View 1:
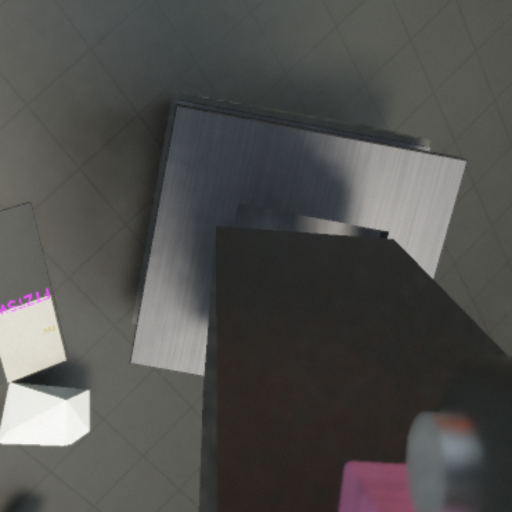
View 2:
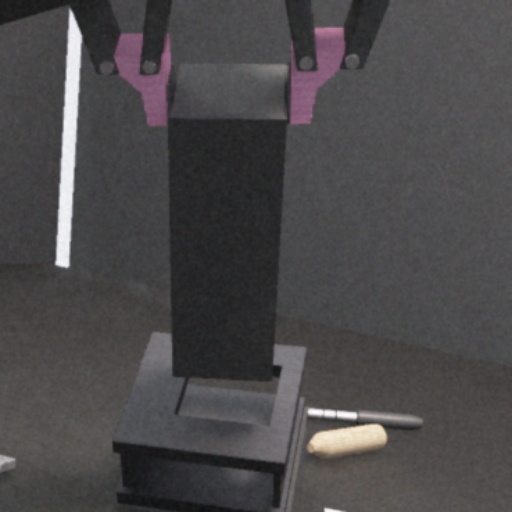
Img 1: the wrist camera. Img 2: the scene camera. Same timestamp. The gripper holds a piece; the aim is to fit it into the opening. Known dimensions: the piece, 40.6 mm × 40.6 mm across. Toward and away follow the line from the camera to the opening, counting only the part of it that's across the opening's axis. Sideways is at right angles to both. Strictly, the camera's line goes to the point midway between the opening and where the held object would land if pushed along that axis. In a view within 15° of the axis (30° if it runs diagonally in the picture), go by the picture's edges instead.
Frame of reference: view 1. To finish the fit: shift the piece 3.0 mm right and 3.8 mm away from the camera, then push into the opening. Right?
Not yet. Tilt the piece's tail end 2° right, pivoting on its leading end. Turn it 7° clockwise, as seen from its tail end. Then make that move, and slide it straight in.
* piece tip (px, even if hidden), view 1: [294, 314]
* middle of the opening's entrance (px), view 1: [296, 290]
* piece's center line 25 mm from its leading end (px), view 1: [307, 356]
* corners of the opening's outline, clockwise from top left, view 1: [237, 203], [389, 231], [352, 372], [208, 346]
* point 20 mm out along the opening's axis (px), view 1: [308, 314]
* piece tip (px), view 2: [224, 349]
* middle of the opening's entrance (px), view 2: [229, 389]
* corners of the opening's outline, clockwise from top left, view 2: [192, 356], [282, 365], [269, 426], [173, 414]
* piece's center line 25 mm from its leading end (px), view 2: [225, 302]
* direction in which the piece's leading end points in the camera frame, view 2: [0.07, 0.78, 0.63]
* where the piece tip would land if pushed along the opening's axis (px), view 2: [224, 395]
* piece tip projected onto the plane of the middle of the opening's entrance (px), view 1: [281, 283]
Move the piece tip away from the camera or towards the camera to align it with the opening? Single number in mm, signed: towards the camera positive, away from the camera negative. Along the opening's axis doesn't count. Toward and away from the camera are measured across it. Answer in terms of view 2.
-4.3
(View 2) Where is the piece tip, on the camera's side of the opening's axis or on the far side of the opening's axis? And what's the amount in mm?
4.3 mm to the camera's side
